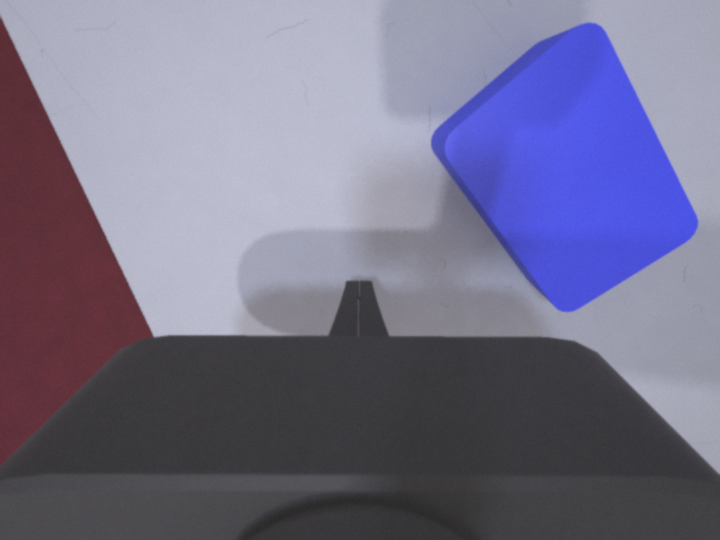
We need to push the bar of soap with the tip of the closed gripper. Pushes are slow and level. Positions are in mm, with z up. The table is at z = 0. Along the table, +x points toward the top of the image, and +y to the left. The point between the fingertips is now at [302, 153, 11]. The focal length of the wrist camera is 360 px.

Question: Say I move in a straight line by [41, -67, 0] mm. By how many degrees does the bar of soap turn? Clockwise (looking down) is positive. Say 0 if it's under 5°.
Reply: 0
